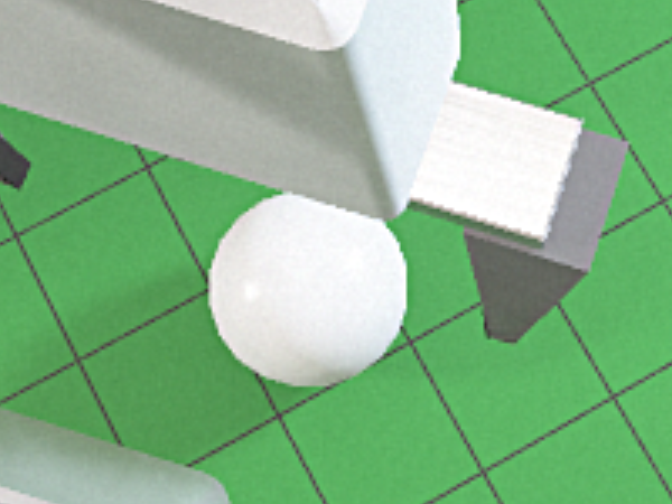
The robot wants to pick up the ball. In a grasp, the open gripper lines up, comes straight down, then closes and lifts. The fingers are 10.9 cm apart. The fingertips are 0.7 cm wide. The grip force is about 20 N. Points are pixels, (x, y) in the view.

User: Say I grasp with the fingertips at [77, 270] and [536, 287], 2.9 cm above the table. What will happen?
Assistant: It's held firmly, and lifts cleanly.
